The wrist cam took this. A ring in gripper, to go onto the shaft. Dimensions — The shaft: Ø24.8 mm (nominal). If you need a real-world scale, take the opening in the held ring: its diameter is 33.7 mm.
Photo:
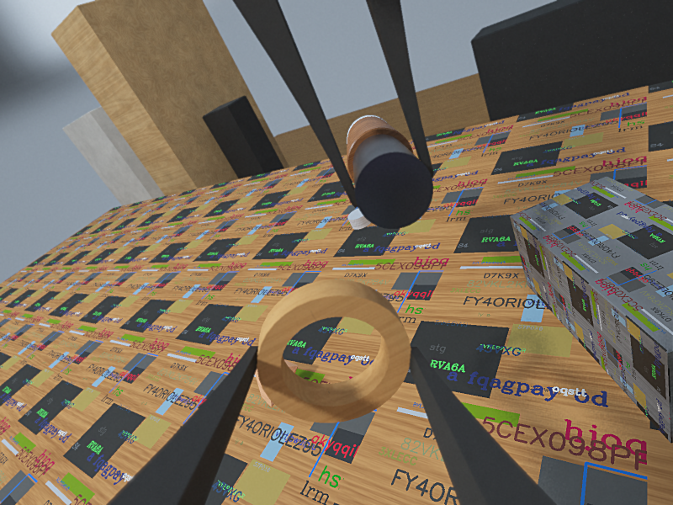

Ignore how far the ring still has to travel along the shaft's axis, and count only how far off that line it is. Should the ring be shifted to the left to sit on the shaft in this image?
No

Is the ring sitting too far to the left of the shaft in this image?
Yes

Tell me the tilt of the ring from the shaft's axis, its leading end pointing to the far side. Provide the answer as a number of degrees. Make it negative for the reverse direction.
-2

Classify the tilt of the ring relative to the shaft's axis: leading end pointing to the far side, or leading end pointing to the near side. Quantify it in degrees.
Near side, 2°

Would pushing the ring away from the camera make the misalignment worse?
Yes

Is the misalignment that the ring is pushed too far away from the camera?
Yes

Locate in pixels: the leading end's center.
[331, 343]

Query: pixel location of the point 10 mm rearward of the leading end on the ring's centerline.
[335, 362]

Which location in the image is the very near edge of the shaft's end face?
[392, 152]

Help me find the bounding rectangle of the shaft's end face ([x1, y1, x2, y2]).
[355, 152, 433, 228]

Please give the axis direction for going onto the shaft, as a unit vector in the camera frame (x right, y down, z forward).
[0.03, -0.36, 0.93]

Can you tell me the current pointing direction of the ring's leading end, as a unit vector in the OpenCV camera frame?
[-0.12, -0.38, 0.91]

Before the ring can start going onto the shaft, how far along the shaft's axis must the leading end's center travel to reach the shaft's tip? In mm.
Unclear from nearly end-on: probably 5 to 19 mm. A side view would help.

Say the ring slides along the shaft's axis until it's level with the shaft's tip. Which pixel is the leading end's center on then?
[333, 323]

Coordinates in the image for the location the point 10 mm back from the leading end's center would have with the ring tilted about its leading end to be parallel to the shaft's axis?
[330, 361]

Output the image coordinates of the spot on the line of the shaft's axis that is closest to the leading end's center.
[398, 201]

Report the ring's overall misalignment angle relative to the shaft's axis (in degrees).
9°
